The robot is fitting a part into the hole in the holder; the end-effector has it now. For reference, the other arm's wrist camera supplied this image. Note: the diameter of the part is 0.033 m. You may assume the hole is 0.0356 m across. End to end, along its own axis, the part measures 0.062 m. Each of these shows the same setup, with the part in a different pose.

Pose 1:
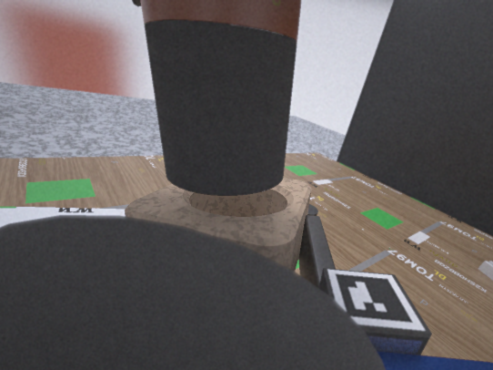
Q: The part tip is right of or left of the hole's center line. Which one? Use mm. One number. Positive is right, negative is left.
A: -4.2
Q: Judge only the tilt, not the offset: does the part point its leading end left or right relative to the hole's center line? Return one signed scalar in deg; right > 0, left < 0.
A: +1
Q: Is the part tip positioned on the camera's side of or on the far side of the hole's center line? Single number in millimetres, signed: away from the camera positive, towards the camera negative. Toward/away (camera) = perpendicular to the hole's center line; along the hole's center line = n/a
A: -13.8

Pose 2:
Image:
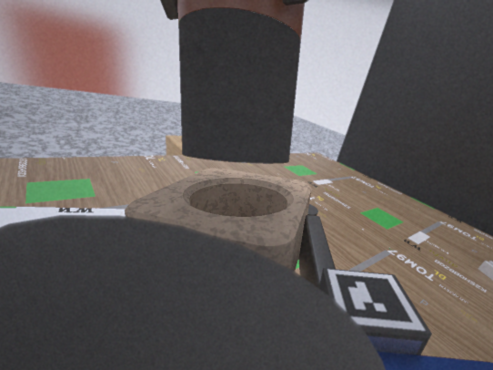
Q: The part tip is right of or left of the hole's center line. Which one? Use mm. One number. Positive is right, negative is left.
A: -1.2
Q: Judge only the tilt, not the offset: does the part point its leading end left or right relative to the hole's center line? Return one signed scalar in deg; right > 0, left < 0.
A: -1
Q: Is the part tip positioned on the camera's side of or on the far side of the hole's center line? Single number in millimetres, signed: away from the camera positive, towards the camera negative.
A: -6.3

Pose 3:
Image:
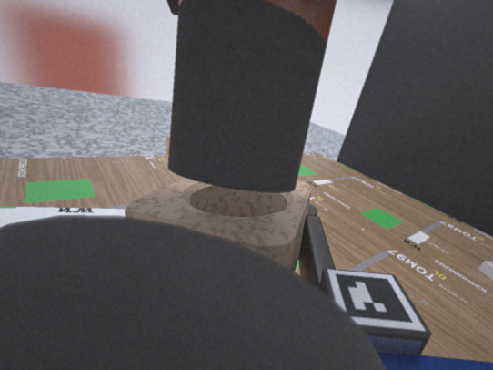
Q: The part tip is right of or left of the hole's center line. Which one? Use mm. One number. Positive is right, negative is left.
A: -1.8
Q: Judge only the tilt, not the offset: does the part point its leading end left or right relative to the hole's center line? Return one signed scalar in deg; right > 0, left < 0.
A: -7
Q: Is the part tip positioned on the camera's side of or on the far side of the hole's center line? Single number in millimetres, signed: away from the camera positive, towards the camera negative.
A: -20.8

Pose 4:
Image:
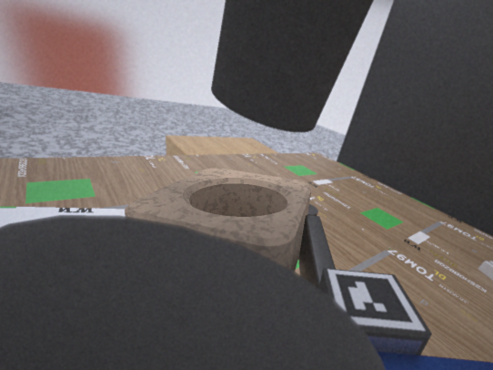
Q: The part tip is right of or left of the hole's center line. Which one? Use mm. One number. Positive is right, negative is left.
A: +7.1
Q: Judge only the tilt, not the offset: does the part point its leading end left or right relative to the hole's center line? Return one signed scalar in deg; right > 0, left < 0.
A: -13
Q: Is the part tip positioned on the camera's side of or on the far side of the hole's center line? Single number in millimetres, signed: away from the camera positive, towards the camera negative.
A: -2.8

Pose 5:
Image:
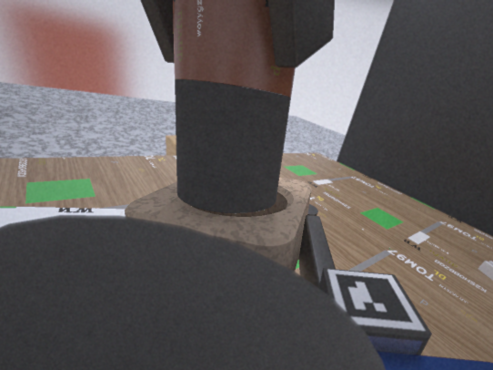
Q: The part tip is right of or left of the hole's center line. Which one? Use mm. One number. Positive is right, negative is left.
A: -4.0
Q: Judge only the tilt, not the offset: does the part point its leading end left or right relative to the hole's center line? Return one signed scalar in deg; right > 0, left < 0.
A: -3
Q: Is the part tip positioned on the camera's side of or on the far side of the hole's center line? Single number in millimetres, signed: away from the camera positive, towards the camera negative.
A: -4.9

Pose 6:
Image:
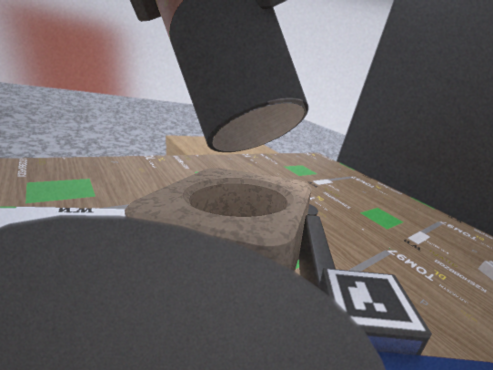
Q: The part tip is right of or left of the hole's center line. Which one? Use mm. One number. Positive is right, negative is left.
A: +5.4
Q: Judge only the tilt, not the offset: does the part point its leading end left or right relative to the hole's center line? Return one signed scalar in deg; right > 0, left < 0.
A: +22
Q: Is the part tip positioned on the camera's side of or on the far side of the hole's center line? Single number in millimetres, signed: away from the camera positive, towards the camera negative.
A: -4.7

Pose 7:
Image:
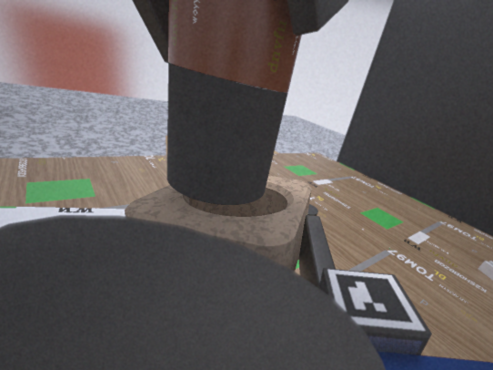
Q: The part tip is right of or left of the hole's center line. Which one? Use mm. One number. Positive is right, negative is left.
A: -7.7
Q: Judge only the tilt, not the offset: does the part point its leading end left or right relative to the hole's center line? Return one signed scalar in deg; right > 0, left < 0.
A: -7
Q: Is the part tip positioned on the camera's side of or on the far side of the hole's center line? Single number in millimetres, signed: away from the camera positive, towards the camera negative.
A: -1.4

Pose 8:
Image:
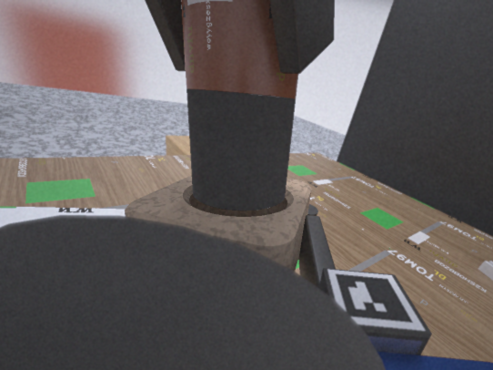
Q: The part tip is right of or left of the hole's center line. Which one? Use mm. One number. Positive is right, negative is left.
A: 0.0
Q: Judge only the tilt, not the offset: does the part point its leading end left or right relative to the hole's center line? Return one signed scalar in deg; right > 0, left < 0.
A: 0
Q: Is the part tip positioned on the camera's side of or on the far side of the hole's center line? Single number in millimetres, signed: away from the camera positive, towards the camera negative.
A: 0.0
